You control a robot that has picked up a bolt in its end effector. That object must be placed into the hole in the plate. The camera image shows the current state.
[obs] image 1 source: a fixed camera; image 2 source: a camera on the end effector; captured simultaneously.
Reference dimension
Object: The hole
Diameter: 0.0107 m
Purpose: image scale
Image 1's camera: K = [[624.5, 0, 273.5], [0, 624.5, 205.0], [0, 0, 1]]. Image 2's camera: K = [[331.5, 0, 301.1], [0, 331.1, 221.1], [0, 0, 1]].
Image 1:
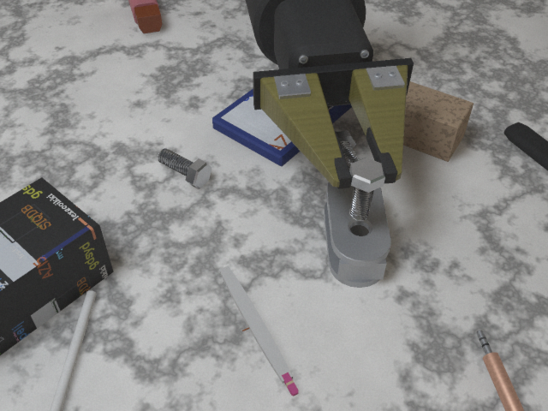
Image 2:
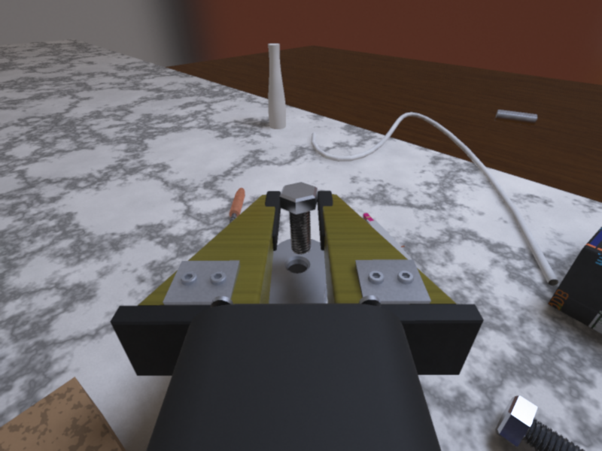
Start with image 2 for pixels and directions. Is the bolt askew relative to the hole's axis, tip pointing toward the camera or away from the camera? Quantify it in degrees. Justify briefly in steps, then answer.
If it were straight, the bolt would be seen about 50° from end-on
It's seen about 52° from end-on
Its back end leans 52 - 50 = 2° away from the camera, so its tip points toward the camera
So: Toward, 2°
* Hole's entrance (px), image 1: (360, 227)
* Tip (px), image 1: (358, 214)
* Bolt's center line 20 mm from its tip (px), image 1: (364, 187)
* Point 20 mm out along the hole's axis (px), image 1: (364, 201)
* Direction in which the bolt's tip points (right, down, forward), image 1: [-0.04, 0.67, 0.74]
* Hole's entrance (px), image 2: (297, 264)
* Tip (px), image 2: (301, 248)
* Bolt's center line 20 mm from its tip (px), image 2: (299, 214)
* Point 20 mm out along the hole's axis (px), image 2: (296, 233)
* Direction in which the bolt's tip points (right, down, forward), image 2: [0.03, 0.83, 0.56]
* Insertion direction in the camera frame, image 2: [0.01, 0.82, 0.58]
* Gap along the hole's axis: 10.5 mm
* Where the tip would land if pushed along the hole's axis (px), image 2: (301, 264)
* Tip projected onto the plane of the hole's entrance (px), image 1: (356, 227)
